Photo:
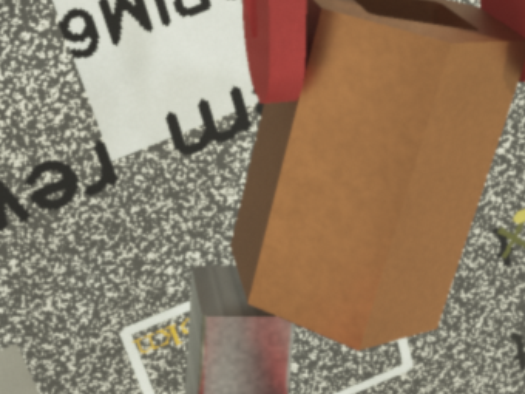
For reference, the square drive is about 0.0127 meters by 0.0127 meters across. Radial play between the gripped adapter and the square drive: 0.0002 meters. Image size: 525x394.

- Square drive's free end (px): (242, 290)
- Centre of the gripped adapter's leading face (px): (328, 287)
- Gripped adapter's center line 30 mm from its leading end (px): (387, 76)
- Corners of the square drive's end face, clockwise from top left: (191, 265), (278, 266), (297, 316), (202, 316)
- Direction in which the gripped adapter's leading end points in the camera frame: [-0.16, 0.93, 0.32]
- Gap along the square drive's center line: 4 mm
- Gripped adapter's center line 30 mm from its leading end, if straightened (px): (351, 74)
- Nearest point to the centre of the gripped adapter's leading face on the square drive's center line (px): (243, 265)
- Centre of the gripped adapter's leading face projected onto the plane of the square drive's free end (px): (325, 312)
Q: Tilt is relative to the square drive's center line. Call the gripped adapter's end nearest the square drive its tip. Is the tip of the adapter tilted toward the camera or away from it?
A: toward
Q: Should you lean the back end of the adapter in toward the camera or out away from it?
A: toward
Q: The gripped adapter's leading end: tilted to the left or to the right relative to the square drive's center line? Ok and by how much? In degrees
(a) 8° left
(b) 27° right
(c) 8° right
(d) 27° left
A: a
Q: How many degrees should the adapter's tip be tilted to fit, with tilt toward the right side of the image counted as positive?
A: 8°
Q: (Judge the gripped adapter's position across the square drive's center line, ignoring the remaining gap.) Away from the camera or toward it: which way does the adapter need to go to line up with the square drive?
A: away
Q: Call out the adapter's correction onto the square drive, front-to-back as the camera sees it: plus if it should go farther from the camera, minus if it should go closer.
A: +3 mm
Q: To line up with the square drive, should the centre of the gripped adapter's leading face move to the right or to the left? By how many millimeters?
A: Left, 11 mm
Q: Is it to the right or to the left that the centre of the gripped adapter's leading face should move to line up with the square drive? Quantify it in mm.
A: Left, 11 mm
